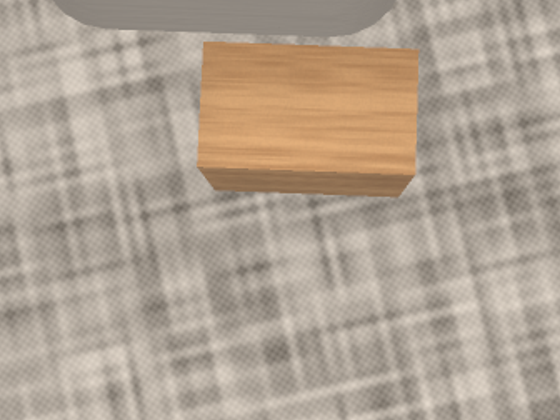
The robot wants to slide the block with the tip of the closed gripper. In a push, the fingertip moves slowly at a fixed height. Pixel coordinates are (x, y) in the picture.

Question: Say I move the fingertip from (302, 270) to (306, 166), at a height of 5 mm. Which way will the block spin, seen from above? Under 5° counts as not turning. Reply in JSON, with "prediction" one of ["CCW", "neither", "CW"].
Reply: {"prediction": "neither"}
